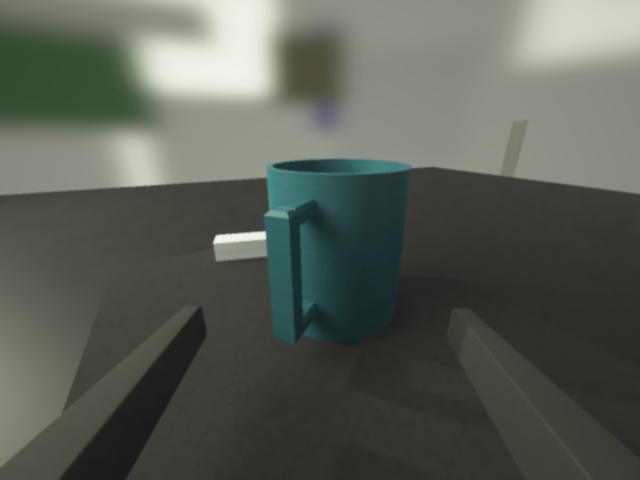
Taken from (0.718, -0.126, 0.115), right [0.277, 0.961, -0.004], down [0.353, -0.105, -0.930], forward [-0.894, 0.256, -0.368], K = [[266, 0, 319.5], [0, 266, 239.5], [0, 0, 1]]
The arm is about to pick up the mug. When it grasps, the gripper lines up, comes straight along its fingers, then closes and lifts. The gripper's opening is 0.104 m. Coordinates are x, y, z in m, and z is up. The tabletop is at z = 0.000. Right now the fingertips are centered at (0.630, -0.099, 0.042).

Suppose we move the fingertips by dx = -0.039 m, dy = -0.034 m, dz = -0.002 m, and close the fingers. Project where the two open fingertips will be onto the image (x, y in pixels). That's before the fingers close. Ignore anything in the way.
(144, 288) and (341, 290)

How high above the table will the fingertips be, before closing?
0.040 m

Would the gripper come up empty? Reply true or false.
false

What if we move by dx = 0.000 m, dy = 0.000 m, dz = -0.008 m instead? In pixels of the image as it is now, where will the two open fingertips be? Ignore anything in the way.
(207, 334) and (445, 337)

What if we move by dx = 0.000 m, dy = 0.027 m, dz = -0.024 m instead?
(271, 350) and (487, 353)

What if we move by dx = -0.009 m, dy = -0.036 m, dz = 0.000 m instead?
(117, 322) and (362, 325)

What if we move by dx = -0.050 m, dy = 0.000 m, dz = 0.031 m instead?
(205, 218) and (393, 218)

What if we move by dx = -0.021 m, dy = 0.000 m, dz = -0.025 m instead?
(216, 334) and (412, 336)

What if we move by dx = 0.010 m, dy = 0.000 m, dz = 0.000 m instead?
(201, 335) and (467, 338)

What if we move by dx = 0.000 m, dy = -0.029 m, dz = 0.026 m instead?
(109, 275) and (395, 278)
